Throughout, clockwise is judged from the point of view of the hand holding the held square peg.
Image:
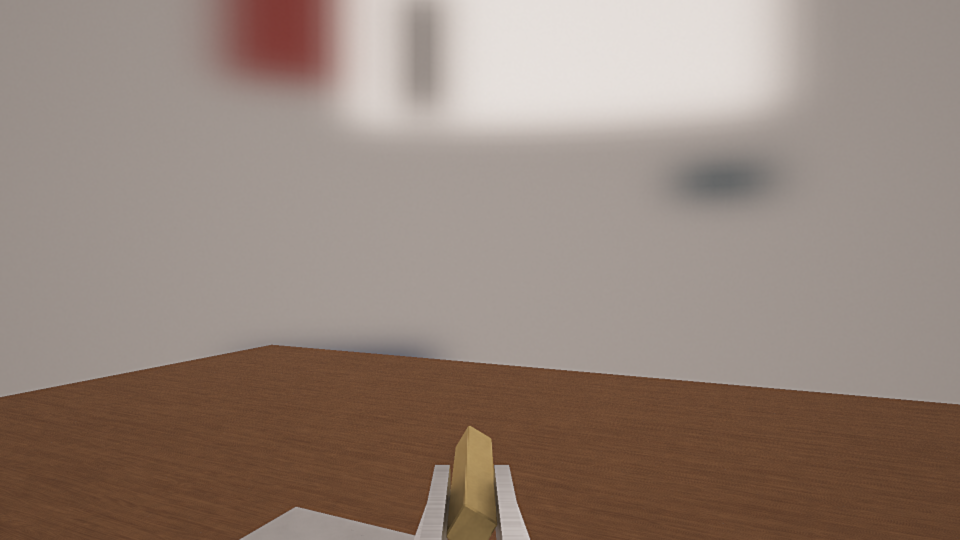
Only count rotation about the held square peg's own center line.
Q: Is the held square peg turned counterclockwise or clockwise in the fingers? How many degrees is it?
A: 31° clockwise
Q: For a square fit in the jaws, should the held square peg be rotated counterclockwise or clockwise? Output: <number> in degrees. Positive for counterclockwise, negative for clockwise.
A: 31
